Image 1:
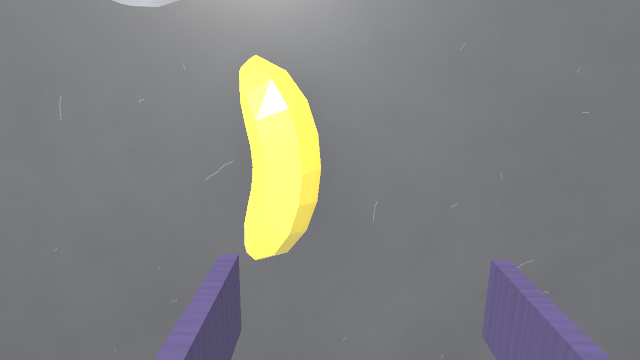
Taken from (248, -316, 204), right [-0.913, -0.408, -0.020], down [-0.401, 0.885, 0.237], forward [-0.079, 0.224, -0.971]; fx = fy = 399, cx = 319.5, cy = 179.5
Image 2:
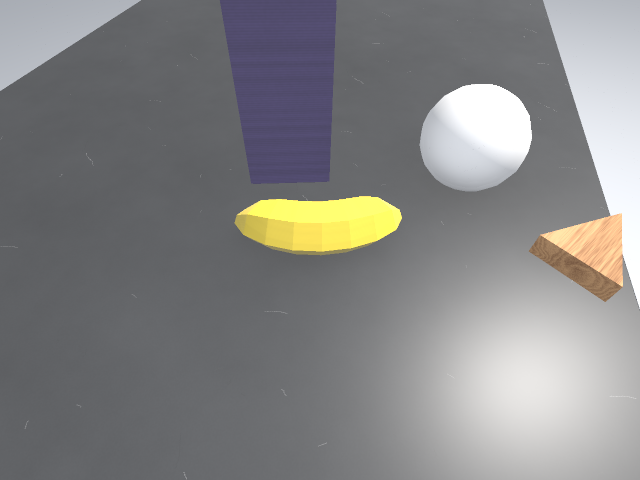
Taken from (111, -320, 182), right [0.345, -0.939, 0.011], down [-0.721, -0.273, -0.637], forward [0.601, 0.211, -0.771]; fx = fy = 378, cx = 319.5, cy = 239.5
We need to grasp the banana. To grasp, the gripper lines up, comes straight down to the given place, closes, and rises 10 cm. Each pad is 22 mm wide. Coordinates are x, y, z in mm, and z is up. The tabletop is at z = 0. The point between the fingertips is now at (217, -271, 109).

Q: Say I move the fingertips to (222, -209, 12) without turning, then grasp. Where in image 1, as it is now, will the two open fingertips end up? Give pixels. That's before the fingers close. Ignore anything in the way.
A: (230, 290) and (349, 293)

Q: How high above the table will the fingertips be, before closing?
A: 12 mm

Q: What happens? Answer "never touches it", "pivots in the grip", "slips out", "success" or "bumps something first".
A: never touches it
